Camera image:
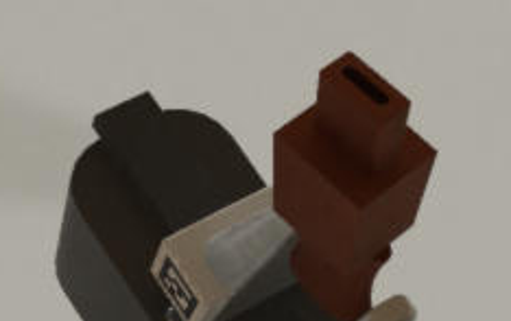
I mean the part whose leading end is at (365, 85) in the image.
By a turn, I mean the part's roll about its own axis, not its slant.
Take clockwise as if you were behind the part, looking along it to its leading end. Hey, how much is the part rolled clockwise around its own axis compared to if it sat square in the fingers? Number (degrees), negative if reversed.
9

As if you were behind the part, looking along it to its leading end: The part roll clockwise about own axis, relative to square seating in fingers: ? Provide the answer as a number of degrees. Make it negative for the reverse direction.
9

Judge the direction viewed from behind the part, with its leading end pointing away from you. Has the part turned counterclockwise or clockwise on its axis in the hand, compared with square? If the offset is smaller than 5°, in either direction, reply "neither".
Clockwise
